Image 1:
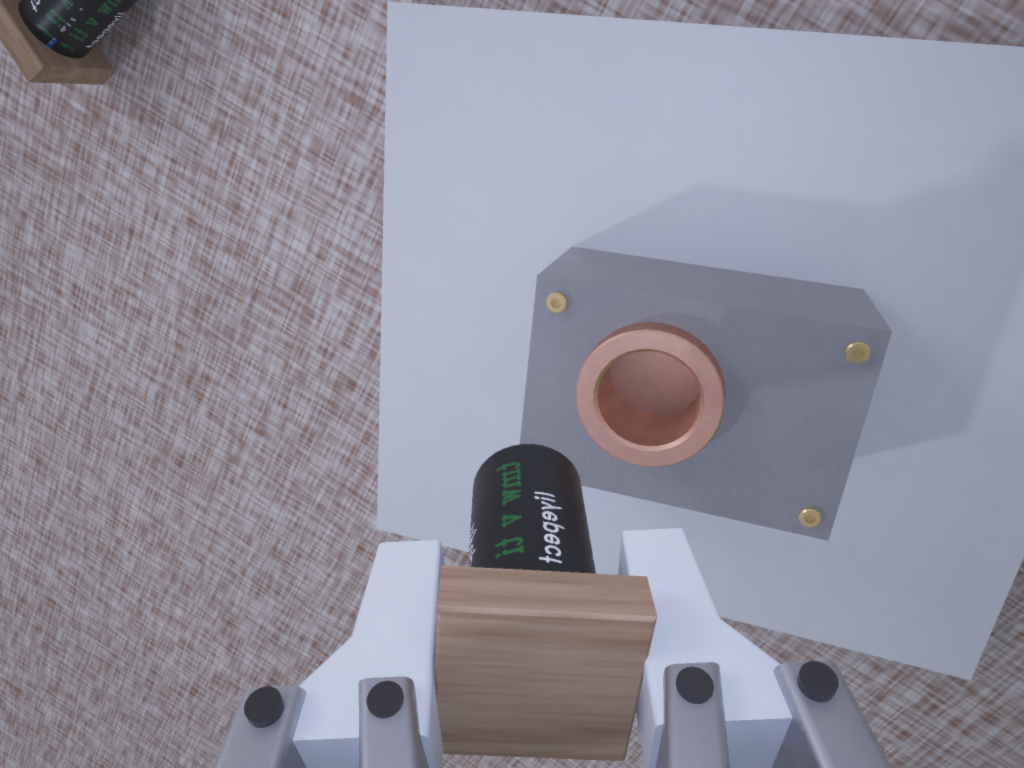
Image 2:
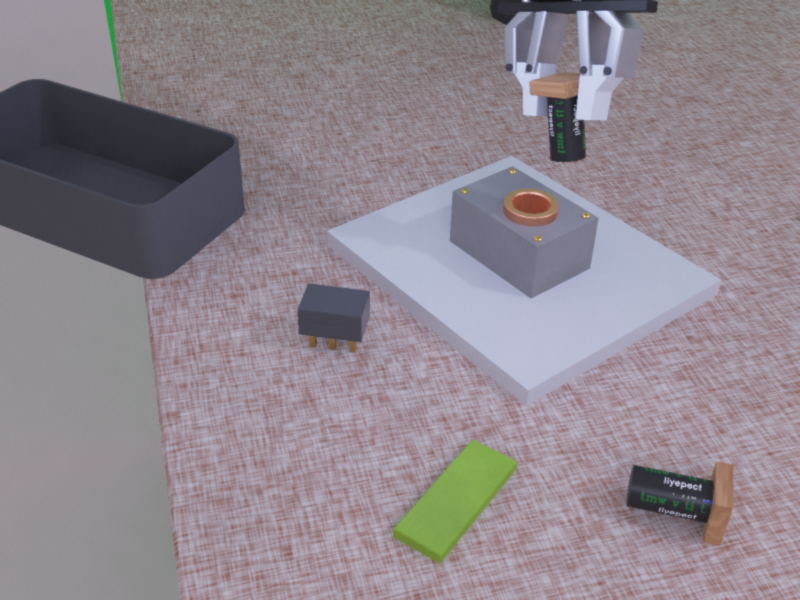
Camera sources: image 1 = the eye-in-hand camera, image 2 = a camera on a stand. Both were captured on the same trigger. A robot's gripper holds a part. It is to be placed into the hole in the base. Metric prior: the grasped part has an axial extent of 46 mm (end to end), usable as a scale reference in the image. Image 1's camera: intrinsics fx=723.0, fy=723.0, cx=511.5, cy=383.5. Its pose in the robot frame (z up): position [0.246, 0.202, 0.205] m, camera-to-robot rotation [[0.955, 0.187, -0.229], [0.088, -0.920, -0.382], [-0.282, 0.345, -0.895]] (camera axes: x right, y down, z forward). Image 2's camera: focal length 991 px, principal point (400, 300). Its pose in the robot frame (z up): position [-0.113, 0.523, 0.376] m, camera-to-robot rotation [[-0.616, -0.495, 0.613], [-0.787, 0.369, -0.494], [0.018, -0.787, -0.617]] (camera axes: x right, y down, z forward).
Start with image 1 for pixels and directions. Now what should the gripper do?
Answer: Tilt the part's rear end 18° left, pivoting on its tip. Shift the part 15.4 mm right and 11.3 mm towards the camera. Then slide it straight in.
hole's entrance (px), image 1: (647, 401)
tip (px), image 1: (527, 490)
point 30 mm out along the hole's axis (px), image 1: (629, 459)
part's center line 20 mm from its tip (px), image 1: (530, 560)
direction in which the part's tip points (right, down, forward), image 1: [-0.01, -0.45, 0.89]
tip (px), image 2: (568, 157)
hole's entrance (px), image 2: (531, 202)
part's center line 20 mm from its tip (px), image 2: (566, 123)
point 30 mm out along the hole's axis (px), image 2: (536, 159)
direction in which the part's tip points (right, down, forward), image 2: [0.11, 0.92, 0.37]
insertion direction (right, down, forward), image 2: [-0.02, 0.79, 0.62]
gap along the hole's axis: 37.1 mm
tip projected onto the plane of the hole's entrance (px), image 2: (560, 211)
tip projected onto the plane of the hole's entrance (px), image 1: (568, 415)
